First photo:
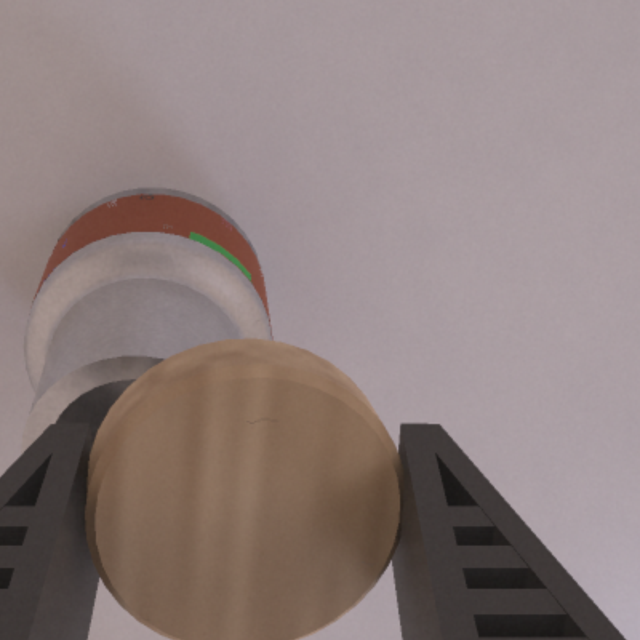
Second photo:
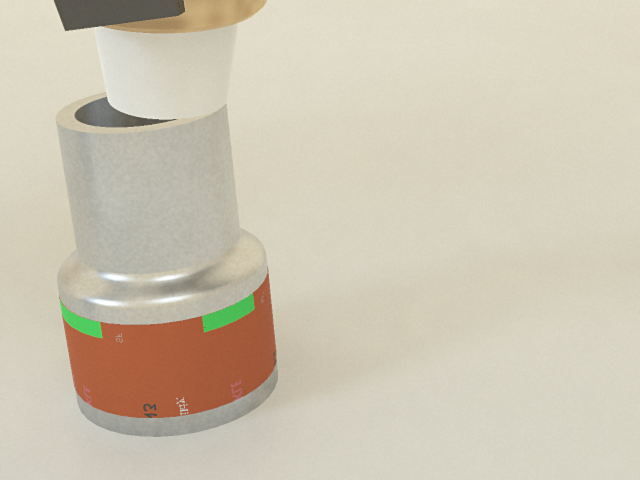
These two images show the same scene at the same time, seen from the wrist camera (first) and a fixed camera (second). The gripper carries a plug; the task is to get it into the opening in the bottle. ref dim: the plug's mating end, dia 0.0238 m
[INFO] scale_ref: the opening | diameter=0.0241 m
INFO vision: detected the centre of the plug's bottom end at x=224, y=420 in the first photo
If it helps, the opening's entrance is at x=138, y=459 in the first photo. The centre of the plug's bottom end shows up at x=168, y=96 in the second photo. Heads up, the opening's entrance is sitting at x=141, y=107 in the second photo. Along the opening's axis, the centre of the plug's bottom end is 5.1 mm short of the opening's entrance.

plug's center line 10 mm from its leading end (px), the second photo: x=166, y=39
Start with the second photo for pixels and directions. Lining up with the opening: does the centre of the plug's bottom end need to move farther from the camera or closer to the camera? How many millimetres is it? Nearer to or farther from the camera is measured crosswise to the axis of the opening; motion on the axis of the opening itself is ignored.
farther, 13.5 mm
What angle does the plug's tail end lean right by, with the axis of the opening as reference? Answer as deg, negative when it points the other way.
5
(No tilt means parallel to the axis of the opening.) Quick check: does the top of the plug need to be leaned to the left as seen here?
Yes.
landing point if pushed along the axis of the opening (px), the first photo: x=224, y=400
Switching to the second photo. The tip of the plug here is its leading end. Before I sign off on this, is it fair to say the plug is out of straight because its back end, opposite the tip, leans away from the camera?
No
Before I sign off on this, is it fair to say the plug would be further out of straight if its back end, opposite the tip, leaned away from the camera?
No
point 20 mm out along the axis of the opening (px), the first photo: x=129, y=551
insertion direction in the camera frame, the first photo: [-0.06, -0.48, 0.88]
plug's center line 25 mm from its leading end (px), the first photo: x=249, y=515
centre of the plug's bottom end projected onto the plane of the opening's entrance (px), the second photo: x=172, y=124
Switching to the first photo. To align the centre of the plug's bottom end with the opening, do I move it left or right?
left
